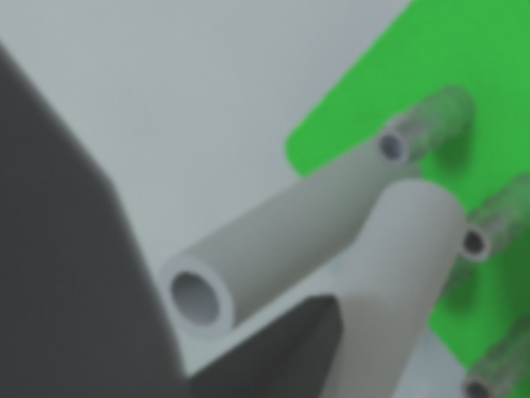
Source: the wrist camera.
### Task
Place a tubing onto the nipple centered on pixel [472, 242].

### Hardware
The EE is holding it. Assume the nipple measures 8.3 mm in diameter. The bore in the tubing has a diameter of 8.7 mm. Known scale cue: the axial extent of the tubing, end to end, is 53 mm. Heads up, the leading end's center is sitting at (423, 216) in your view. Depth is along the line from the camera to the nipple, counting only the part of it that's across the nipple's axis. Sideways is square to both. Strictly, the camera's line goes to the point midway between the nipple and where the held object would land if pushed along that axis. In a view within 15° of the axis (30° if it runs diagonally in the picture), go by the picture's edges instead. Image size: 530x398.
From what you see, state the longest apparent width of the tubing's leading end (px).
93 px
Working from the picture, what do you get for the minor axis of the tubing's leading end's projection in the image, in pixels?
69 px
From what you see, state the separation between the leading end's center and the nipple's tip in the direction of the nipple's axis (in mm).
12.2 mm
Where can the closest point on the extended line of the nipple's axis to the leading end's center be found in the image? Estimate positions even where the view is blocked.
(434, 275)
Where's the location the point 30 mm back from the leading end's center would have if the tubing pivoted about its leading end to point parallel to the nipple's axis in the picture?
(304, 305)
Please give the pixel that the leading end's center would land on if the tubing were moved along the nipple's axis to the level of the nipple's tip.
(462, 186)
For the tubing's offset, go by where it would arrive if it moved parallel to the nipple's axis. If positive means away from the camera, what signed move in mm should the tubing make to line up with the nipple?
+5.4 mm
